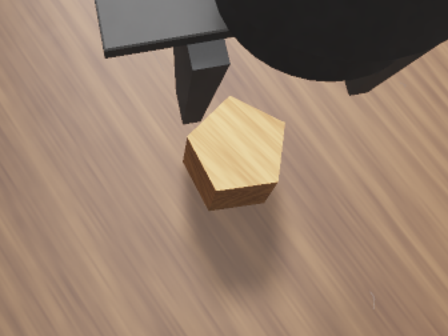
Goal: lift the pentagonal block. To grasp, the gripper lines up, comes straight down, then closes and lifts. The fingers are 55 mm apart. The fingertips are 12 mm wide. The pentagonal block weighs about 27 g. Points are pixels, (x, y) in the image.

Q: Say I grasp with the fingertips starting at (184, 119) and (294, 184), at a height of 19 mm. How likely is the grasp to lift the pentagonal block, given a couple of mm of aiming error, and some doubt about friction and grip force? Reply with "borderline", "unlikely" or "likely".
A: likely
